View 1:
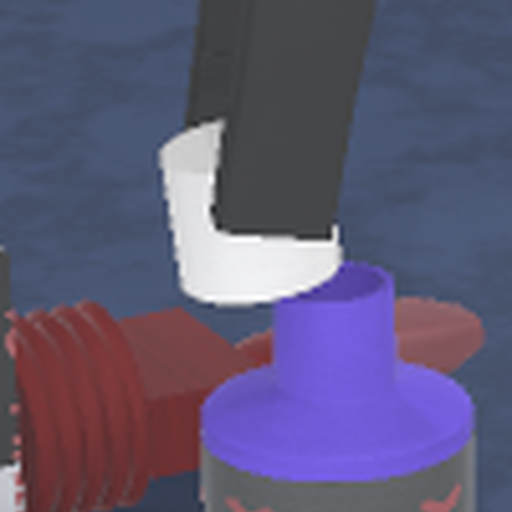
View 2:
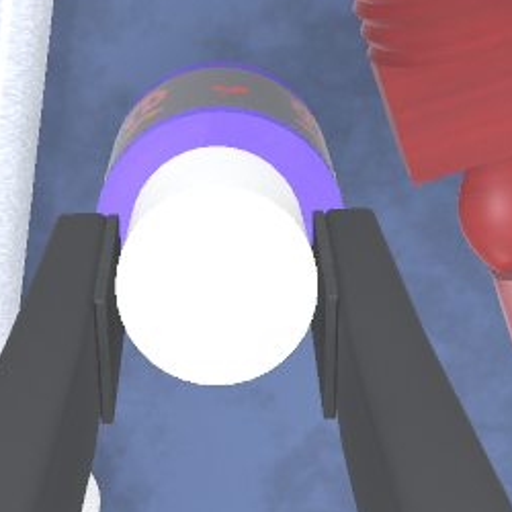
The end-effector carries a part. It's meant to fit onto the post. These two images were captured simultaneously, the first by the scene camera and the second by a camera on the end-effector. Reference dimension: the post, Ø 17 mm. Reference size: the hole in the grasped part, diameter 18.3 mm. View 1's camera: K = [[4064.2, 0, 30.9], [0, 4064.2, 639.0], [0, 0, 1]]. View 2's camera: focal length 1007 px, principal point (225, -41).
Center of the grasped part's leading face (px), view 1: (261, 273)
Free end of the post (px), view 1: (333, 281)
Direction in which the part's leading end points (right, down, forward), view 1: [0.17, 0.89, 0.43]
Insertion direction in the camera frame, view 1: [0.05, 0.90, 0.43]
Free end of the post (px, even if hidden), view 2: (221, 295)
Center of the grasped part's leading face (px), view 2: (216, 231)
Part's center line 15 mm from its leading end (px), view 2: (216, 272)
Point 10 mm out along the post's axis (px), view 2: (221, 334)
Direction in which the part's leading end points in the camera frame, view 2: [-0.01, -0.05, 1.00]
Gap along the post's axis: 2 mm
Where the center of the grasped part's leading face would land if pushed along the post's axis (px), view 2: (216, 223)
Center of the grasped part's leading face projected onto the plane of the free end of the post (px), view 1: (262, 289)
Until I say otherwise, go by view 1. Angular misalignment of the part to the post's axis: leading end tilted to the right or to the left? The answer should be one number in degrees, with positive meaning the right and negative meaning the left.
7
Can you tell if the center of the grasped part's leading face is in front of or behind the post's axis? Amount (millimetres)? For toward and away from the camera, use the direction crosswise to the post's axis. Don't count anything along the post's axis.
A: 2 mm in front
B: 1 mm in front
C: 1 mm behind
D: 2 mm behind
A
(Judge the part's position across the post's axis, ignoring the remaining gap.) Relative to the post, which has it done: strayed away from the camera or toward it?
toward
